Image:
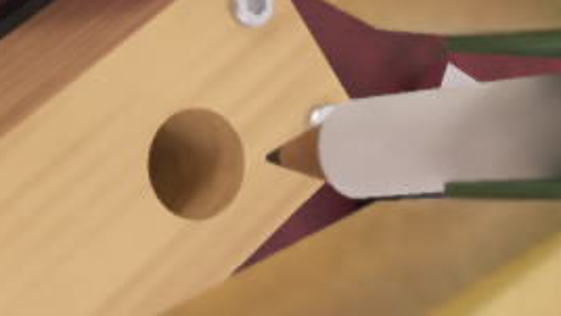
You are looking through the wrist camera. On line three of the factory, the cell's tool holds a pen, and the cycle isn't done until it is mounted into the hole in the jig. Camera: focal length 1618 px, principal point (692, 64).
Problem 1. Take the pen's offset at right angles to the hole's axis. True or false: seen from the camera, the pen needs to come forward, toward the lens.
False
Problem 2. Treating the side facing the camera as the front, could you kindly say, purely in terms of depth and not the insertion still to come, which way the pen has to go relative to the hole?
Toward the back
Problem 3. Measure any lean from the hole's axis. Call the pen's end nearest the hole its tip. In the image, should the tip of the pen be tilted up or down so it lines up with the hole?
up
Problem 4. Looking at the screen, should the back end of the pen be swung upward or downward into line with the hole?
downward
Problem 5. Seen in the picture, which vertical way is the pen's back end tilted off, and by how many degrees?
Up, 2°
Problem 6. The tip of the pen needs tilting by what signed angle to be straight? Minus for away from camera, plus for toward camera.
-2°
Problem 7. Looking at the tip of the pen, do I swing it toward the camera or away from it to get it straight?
Away
